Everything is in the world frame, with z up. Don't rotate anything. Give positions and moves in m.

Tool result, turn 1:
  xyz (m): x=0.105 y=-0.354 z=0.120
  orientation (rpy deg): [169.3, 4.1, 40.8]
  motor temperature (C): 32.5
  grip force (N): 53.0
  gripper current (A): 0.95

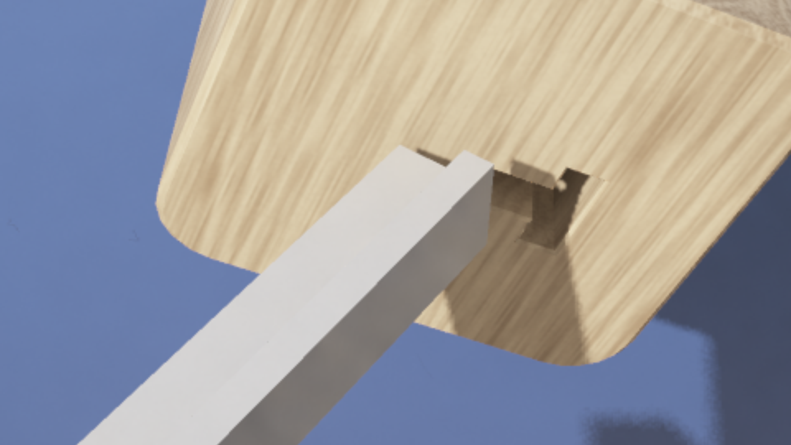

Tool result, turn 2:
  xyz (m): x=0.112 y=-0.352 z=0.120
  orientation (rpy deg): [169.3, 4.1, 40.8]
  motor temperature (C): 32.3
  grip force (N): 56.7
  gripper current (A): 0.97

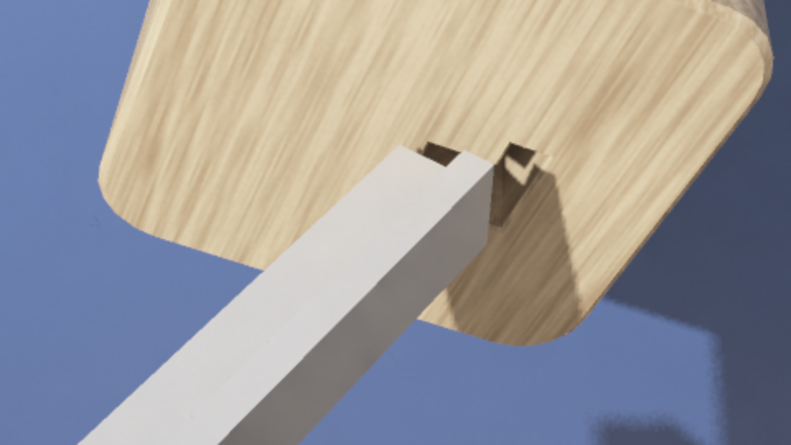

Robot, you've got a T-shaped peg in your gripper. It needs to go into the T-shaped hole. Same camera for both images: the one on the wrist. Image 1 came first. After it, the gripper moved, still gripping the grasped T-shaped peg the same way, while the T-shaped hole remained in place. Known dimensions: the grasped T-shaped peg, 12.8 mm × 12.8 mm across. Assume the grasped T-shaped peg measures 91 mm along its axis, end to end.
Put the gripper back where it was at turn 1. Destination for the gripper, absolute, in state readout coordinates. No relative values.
x=0.105 y=-0.354 z=0.120

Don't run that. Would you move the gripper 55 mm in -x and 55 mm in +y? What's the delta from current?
x=-0.055 y=0.055 z=0.000

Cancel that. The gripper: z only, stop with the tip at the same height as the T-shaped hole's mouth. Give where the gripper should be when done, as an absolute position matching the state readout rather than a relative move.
x=0.112 y=-0.352 z=0.114
